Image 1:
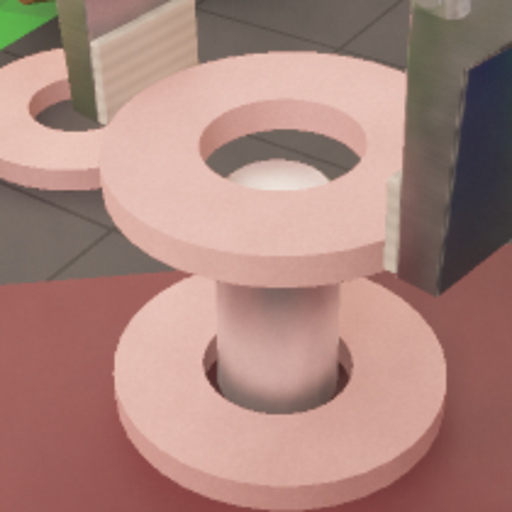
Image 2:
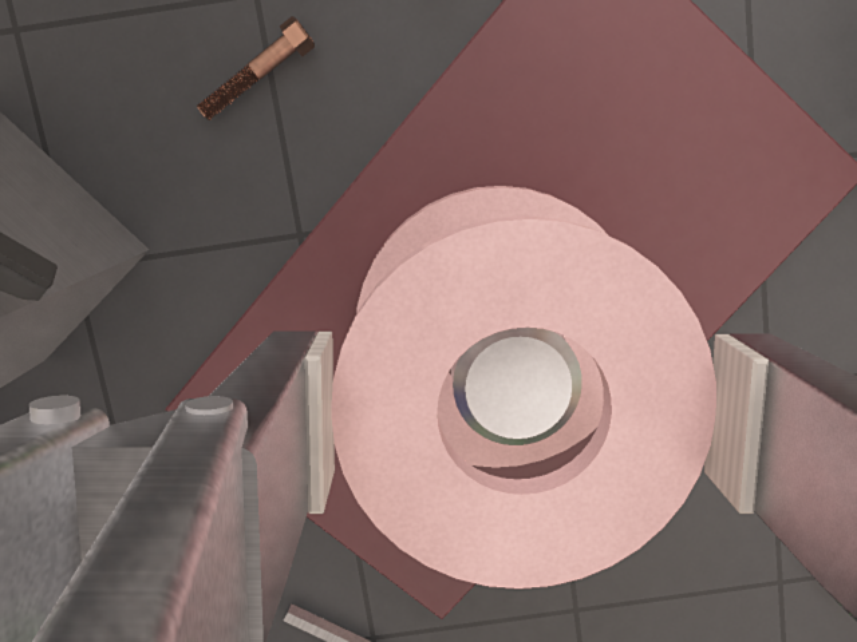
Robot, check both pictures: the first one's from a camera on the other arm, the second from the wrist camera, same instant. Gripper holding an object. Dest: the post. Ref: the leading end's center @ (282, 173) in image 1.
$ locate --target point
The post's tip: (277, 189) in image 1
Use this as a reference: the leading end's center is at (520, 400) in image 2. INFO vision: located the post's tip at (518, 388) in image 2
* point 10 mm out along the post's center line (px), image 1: (277, 137)
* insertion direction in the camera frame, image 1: [0.08, 0.83, 0.56]
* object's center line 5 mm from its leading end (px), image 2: (523, 410)
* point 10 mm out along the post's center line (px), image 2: (525, 408)
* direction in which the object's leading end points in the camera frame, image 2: [-0.02, -0.21, 0.98]
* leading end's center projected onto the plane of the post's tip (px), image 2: (518, 396)
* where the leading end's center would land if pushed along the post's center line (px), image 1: (282, 185)
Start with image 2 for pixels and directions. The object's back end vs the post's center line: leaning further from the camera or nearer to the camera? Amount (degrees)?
1° nearer
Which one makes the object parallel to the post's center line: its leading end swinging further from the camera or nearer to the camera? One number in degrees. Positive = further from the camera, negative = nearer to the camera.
-1
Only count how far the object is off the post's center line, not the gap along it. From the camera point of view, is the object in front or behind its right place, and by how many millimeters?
Behind, 1.3 mm
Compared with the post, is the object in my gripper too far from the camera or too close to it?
It's too far from the camera.
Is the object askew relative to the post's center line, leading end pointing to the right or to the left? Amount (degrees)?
1° left
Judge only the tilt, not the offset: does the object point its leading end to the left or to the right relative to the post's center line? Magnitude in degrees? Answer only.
1° left
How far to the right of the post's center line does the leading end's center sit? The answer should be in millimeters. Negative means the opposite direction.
-0.4
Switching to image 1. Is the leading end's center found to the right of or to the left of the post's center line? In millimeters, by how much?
0.9 mm right
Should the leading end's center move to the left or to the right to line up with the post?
left
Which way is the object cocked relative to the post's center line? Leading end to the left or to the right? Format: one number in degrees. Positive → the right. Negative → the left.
1
